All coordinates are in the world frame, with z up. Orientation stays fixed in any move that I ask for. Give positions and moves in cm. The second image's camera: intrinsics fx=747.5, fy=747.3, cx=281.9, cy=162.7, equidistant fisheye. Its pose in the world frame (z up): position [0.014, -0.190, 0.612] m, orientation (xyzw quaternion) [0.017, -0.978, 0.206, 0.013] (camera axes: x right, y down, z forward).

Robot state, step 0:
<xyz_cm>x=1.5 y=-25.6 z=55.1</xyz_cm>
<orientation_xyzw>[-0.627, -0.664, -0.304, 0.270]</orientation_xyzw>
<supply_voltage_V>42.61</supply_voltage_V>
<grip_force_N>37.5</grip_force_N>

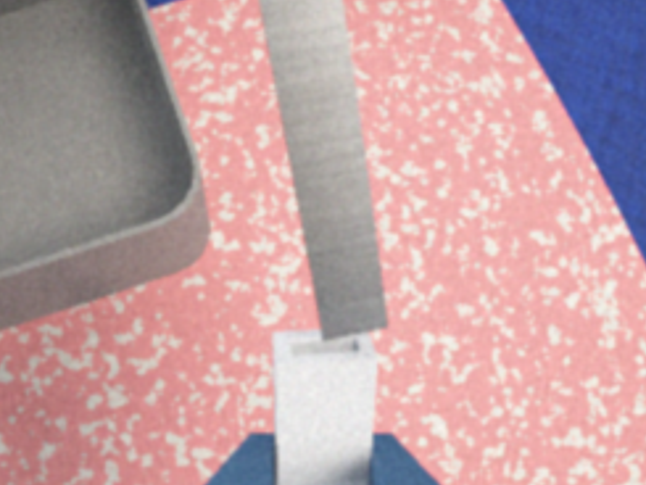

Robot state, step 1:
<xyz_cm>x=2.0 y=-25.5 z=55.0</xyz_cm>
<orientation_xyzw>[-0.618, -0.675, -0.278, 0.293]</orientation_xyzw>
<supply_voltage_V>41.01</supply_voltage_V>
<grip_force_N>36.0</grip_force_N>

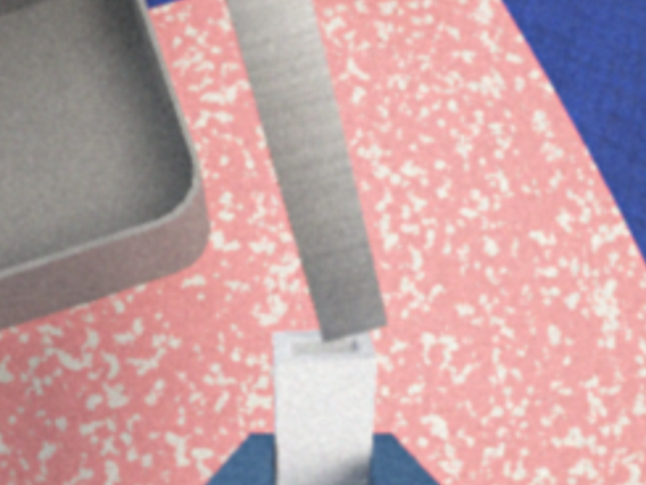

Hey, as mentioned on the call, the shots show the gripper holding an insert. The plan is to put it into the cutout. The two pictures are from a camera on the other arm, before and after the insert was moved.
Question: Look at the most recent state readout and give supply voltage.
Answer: 41.01 V
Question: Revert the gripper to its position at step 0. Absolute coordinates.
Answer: x=1.5 y=-25.6 z=55.1
